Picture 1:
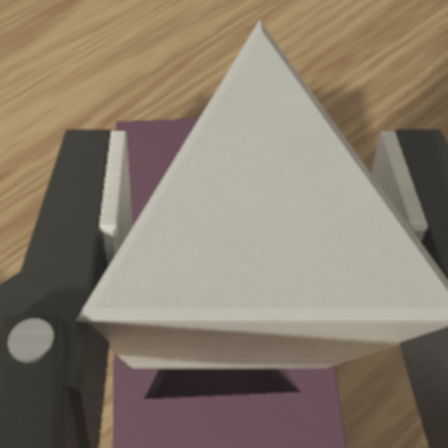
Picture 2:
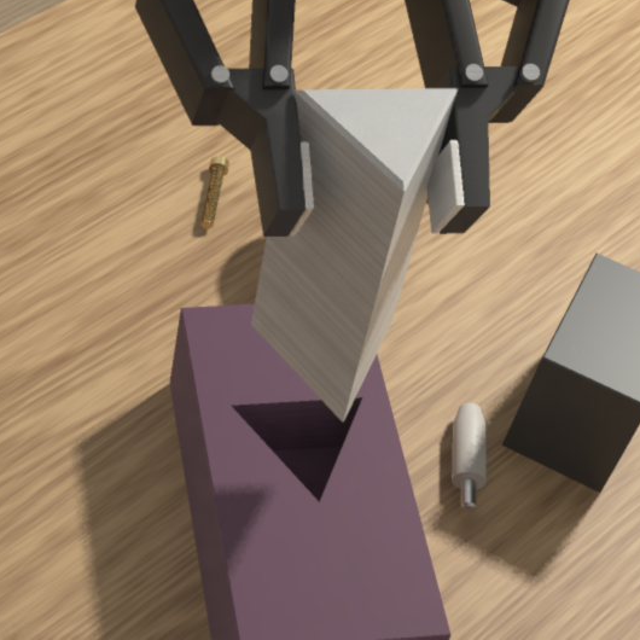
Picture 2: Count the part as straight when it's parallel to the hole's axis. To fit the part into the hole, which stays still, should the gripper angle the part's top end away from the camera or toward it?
Angle the top end 3.1 degrees toward the camera.
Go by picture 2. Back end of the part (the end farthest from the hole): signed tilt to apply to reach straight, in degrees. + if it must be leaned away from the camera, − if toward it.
-3.1°
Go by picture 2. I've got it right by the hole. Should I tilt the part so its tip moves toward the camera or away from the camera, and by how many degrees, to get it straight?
Tip away from the camera, 3.1°
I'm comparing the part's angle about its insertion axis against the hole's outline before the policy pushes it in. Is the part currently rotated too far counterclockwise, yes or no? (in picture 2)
No.
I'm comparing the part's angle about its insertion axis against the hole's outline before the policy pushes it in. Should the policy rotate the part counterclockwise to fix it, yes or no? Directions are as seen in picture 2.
Yes.
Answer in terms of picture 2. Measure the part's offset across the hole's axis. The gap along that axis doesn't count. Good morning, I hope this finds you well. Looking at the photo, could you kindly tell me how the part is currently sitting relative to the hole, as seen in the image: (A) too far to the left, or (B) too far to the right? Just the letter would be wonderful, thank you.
B
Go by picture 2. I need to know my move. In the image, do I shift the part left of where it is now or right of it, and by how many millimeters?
Left of it, 0.7 mm
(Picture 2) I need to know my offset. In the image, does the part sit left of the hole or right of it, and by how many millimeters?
Right of it, 0.7 mm
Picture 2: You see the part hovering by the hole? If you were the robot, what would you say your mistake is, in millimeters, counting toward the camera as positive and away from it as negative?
+1.8 mm
